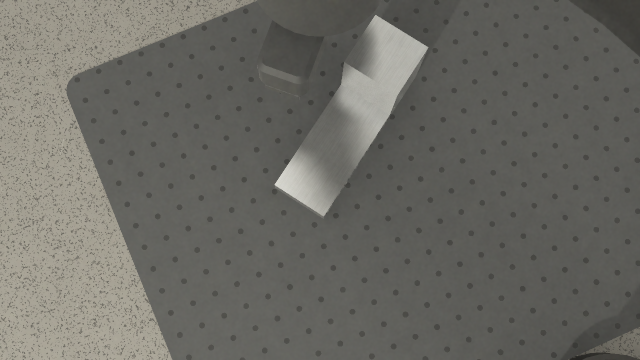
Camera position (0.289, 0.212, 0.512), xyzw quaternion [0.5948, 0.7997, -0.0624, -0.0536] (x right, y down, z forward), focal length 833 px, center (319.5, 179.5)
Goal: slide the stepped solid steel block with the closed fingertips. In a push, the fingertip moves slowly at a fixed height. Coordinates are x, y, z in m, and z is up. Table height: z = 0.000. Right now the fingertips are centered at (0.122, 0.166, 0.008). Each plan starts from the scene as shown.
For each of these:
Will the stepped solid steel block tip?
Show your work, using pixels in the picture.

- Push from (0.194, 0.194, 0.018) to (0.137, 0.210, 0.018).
Center of mass: (365, 96)
Path: (326, 156) to (379, 76)
The push is 0.018 m up, and the edge of the base is 0.034 m past the center of mass.
Tipping takes table friction over about 1.9, and most tables have less.
Answer: No

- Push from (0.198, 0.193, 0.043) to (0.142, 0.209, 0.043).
Center of mass: (365, 96)
Path: (323, 155) to (378, 73)
The push is 0.043 m up, and the edge of the base is 0.034 m past the center of mass.
Tipping takes table friction over about 0.8, and most tables have less.
Answer: No
